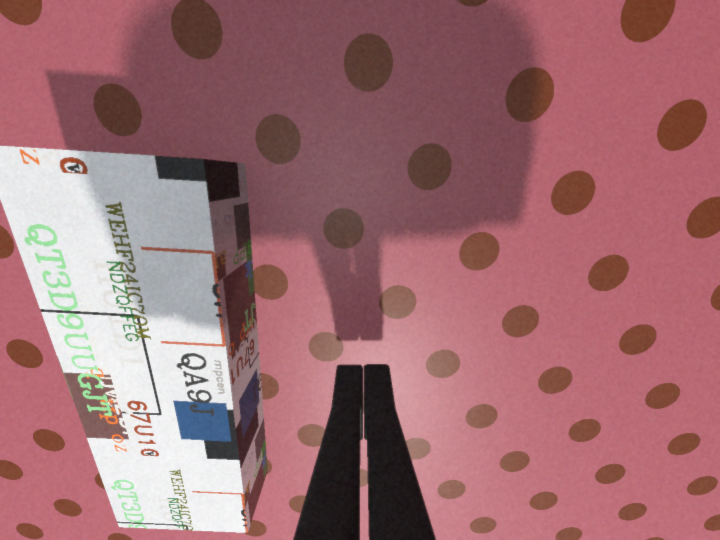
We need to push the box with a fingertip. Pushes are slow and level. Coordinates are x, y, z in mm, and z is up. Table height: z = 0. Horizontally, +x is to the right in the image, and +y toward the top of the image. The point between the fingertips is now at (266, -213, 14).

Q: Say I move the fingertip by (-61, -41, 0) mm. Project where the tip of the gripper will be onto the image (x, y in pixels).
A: (203, 465)

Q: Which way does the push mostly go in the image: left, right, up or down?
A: left

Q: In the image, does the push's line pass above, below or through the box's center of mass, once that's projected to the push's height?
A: Below it

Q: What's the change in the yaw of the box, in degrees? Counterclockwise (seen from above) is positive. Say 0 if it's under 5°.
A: -21

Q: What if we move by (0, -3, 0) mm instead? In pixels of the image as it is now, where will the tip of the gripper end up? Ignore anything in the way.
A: (362, 386)

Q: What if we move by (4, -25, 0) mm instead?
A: (373, 434)
